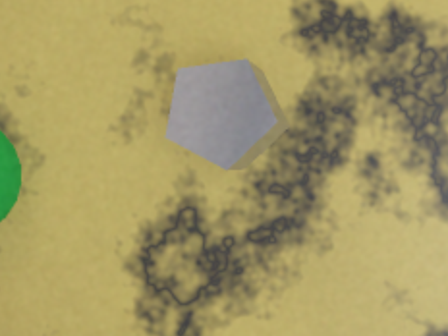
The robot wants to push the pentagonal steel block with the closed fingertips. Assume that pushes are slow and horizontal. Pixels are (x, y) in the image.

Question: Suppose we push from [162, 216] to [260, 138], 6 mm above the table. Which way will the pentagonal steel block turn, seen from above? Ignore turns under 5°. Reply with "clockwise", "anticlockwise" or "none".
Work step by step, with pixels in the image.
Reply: In the image, it goes mostly right.
The center of mass is at [229, 114]. Projected to the push's height, it's at [235, 116].
The push's line passes below the center of mass.
Pushing right, below the center of mass, turns it counterclockwise.
Answer: anticlockwise
